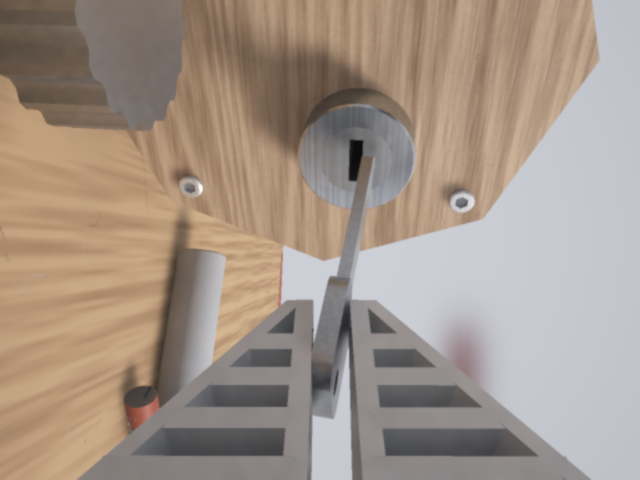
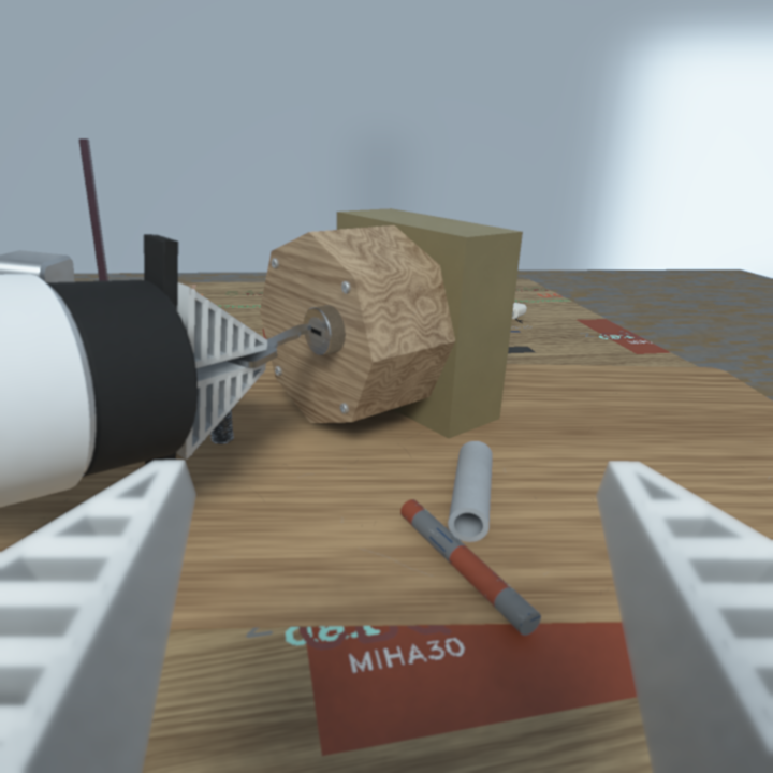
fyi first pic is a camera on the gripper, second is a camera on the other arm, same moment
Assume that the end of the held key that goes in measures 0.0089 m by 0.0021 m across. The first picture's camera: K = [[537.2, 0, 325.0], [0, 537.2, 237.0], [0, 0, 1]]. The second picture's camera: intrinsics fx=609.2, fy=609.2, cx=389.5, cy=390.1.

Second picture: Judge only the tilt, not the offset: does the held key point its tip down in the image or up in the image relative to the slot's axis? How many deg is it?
11° up

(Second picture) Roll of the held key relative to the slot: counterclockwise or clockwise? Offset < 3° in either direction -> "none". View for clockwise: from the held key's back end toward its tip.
none

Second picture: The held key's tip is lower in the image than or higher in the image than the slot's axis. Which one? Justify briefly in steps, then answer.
Tip at (309, 326), slot at (316, 331)
Gap along the axis ≈ 3.1 mm
Pushed straight in, it lands at (314, 325)
Its miss has a component of 6.7 px up in the image
Scale that way ≈ 2.03 px/mm
Offset = 6.7 / 2.03 = 3.3 mm
Answer: Higher

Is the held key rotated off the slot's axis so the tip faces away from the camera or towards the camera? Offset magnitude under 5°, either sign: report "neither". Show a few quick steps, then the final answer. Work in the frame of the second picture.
If it were straight, the held key would be seen about 58° from end-on
It's seen about 44° from end-on
Its back end leans 58 - 44 = 14° towards the camera, so its tip points away from the camera
Answer: Away
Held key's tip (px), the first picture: (369, 161)
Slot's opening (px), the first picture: (355, 161)
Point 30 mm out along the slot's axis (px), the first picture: (344, 248)
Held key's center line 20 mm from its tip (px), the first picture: (353, 241)
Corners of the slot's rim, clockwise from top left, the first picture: (349, 139), (363, 140), (361, 181), (348, 180)
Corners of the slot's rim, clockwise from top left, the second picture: (310, 326), (321, 331), (321, 337), (310, 332)
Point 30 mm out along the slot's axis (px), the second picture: (262, 342)
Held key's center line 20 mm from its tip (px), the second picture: (282, 339)
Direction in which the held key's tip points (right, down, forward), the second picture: [0.53, -0.39, 0.75]
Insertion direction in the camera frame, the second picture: [0.76, -0.22, 0.61]
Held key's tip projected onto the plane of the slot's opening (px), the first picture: (370, 154)

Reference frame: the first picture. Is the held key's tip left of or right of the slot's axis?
Right
